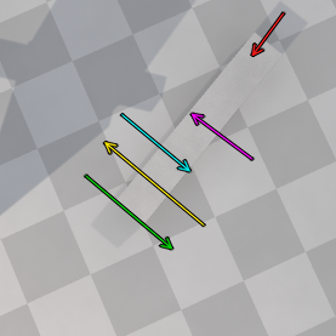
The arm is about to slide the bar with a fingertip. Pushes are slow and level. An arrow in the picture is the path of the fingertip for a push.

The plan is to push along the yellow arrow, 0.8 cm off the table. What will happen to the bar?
It slides, and turns clockwise by about 40° (seen from above).
